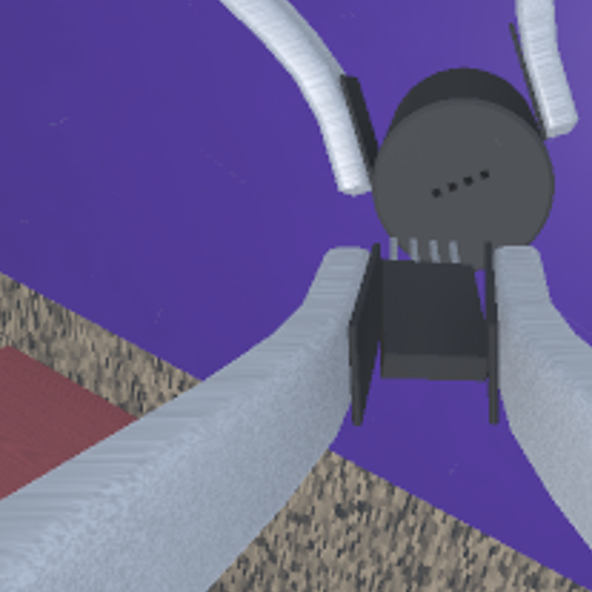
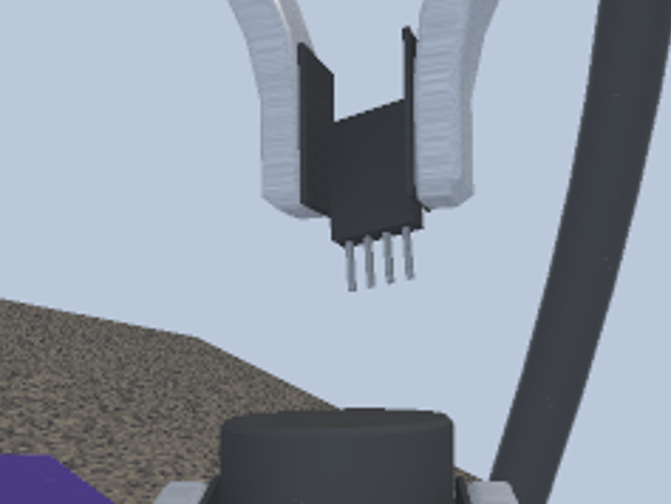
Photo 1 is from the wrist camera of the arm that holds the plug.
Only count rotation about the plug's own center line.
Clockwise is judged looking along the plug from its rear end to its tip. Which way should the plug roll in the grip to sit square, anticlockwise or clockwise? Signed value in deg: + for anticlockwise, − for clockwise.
10

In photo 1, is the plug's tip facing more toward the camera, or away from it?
away

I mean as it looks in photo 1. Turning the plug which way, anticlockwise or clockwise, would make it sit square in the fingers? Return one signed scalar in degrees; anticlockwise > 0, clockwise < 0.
10
